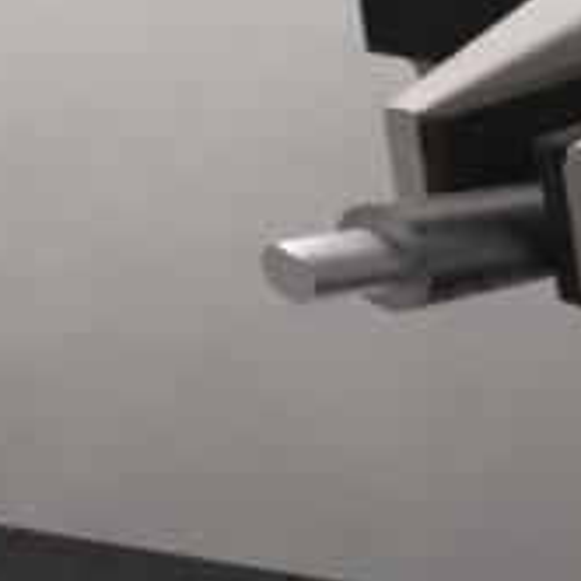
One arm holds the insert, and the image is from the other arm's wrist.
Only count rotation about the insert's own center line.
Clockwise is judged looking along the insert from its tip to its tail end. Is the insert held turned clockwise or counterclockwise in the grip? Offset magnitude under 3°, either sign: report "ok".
clockwise
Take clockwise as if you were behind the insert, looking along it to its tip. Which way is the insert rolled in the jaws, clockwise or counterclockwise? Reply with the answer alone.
counterclockwise
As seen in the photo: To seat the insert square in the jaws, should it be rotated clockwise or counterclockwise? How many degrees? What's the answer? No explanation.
16° counterclockwise
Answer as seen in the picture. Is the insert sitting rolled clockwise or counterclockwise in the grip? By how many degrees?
16° clockwise
